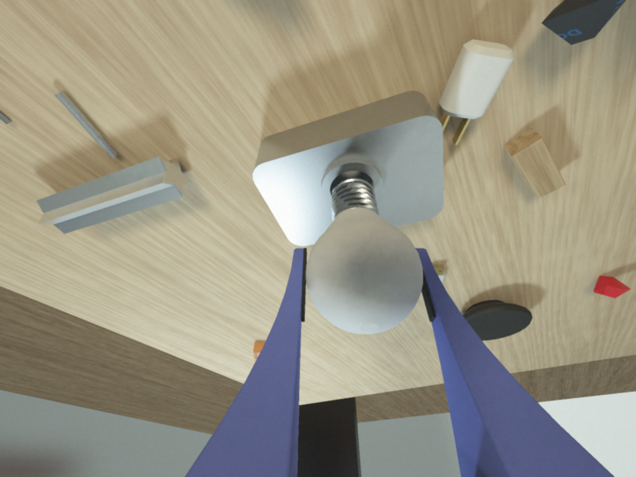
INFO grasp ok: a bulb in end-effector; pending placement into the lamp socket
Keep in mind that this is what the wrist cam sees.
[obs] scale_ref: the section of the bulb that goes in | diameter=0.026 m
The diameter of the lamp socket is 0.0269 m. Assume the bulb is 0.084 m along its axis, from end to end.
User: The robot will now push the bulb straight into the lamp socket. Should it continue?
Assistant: Yes. It's lined up and straight, so slide it straight in.
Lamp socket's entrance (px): (352,189)
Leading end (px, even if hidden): (352,194)
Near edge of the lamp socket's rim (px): (349,170)
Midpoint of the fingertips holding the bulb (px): (359,250)
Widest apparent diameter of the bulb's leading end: 40 px
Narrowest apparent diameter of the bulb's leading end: 31 px
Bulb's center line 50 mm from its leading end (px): (361,261)
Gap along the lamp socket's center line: 5 mm
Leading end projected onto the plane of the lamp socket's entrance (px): (352,189)
